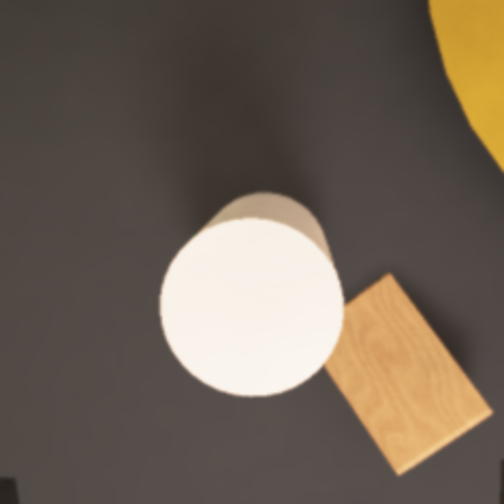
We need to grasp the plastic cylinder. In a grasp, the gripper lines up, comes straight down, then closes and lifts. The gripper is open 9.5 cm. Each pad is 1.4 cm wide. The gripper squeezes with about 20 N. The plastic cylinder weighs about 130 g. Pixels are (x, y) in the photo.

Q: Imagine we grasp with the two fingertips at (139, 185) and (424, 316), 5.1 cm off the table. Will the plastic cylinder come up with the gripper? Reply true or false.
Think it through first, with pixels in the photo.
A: Way in: clear.
The fingers overlap it by 3.2 cm from their tips.
Width at the pads: 4.5 cm
Once gripped, the pads press on it about 15° from head-on.
Weight: about 130 g
Center of mass: (259, 277), 1.2 cm horizontally from the middle of where it's gripped
The pads can hold that.
Answer: true
